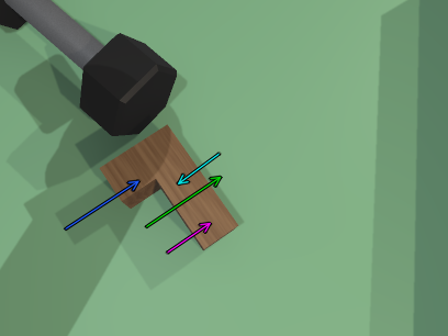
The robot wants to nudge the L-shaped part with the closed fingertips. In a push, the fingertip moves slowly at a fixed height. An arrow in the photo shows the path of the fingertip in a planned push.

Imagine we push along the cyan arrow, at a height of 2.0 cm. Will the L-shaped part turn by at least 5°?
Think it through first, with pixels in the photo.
The push goes from [218, 153] to [178, 183].
In the photo, it goes mostly left.
The center of mass is at [172, 187].
The push's line passes through the center of mass.
Pushing left, through the center of mass, slides it with almost no turn.
Answer: No.
